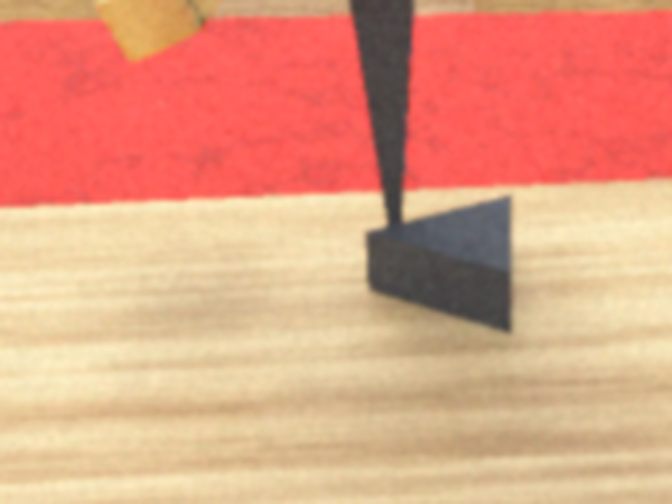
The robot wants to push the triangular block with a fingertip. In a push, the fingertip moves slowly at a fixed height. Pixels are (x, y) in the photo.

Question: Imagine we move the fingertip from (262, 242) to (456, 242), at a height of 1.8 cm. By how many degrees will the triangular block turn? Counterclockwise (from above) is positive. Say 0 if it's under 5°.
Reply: 0
